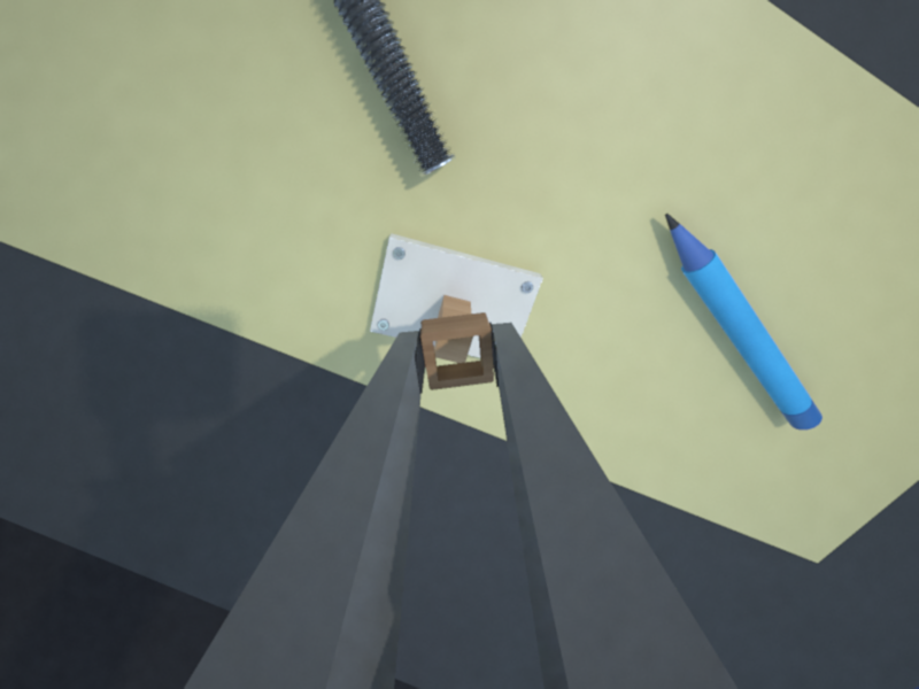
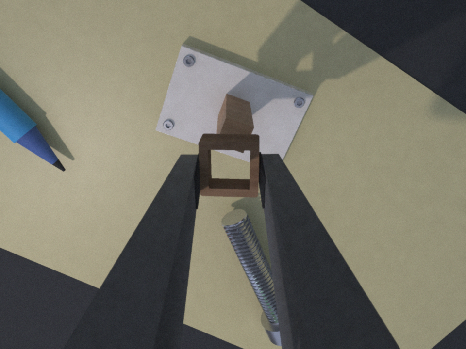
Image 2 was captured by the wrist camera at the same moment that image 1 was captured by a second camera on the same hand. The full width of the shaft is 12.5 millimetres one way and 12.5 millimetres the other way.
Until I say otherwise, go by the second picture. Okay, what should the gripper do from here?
Swing the held square ring's tail end 4° right and 4° to the far side, pivoting on its leading end. Roll it 21° clockwise, as seen from its tail end. Move the held square ring 1.9 mm right and 6.4 mm to the near side. Then push it straight on.
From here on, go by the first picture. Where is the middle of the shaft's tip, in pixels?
[453, 346]
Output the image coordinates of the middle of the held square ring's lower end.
[456, 344]
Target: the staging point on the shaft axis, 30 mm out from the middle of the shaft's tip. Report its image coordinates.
[452, 388]
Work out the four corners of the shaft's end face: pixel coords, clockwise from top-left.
[441, 328], [473, 336], [464, 364], [433, 357]
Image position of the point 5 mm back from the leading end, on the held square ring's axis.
[457, 351]
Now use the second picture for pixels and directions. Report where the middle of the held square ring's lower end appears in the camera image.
[230, 160]
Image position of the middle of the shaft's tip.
[234, 135]
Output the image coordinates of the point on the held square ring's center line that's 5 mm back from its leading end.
[229, 165]
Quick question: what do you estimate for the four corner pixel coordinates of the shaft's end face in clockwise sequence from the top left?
[226, 117], [254, 127], [243, 153], [215, 143]
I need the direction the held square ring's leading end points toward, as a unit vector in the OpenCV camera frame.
[0.07, -0.37, 0.93]
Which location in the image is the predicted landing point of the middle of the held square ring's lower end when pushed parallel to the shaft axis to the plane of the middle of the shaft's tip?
[230, 149]
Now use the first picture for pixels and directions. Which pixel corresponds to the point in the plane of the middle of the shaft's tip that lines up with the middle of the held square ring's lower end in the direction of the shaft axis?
[456, 331]
